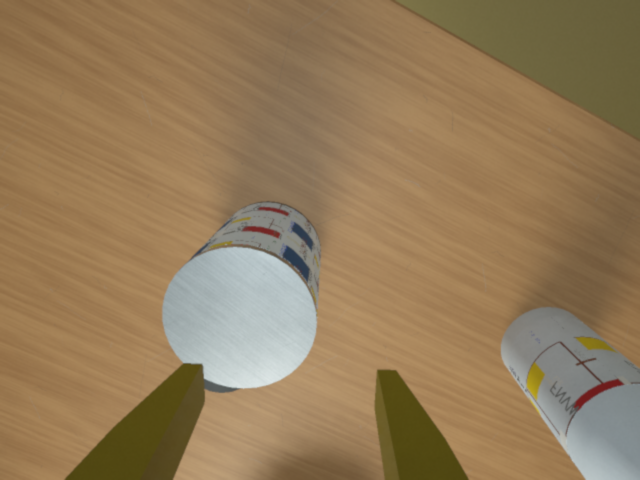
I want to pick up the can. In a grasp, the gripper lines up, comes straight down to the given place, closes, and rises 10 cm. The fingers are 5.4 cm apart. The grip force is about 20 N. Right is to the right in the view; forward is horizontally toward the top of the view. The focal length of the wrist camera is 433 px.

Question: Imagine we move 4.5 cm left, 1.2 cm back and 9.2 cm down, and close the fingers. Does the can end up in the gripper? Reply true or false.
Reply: false
